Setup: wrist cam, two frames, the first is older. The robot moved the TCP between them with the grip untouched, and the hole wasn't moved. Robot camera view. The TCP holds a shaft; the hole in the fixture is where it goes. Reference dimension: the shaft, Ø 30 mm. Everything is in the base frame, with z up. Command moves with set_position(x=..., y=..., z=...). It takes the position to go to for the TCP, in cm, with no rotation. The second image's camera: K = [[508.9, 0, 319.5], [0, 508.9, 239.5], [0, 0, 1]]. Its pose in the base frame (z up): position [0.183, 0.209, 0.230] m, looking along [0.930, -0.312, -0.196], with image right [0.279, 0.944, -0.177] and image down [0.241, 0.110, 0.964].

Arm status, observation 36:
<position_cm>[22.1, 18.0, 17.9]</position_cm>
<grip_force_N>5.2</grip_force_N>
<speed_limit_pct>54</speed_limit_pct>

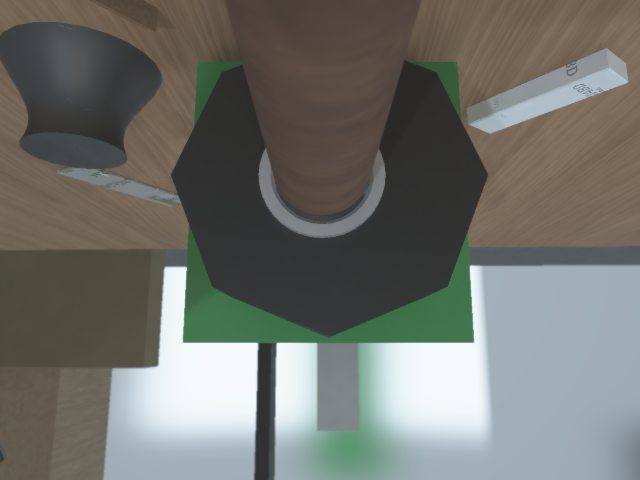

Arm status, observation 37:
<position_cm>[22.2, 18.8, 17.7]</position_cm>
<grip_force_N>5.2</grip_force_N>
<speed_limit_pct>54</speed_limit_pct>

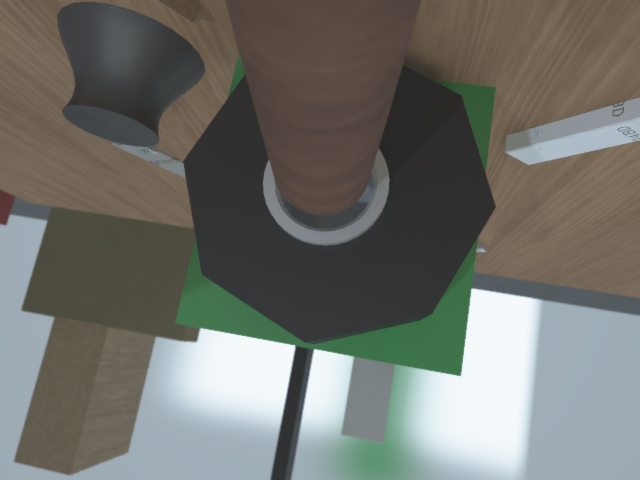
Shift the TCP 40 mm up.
set_position(x=22.2, y=18.8, z=21.7)
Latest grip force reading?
5.2 N
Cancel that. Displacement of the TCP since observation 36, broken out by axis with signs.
[0.1, 0.8, -0.2]
